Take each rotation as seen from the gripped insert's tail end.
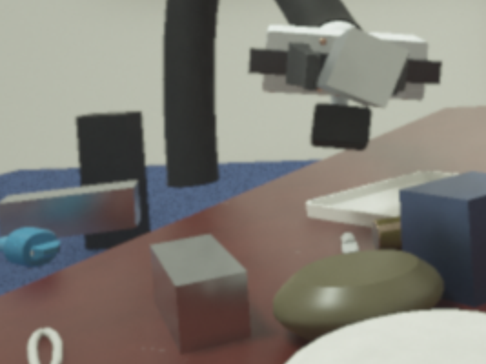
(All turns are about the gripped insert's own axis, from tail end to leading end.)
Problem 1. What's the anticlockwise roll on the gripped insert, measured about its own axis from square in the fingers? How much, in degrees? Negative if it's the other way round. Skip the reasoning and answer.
18.5
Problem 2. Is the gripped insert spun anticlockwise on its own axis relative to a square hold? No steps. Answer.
Yes
